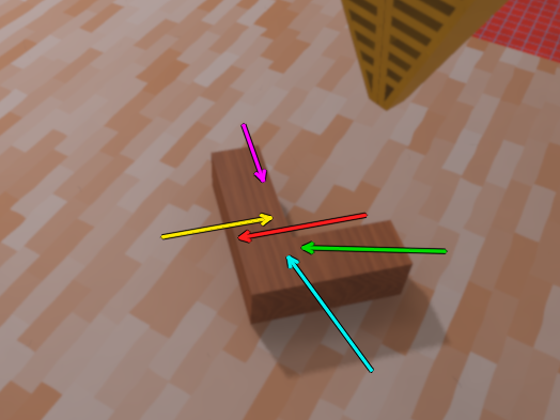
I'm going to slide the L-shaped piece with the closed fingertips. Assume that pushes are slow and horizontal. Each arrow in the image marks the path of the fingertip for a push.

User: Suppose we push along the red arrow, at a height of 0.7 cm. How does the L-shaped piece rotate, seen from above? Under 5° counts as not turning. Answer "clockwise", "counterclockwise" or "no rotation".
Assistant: counterclockwise

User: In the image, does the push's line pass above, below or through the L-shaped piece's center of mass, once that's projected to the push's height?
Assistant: Above it

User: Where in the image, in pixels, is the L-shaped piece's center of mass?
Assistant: (286, 241)

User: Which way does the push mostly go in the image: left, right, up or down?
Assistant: left

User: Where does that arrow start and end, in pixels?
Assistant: From (365, 215) to (240, 237)
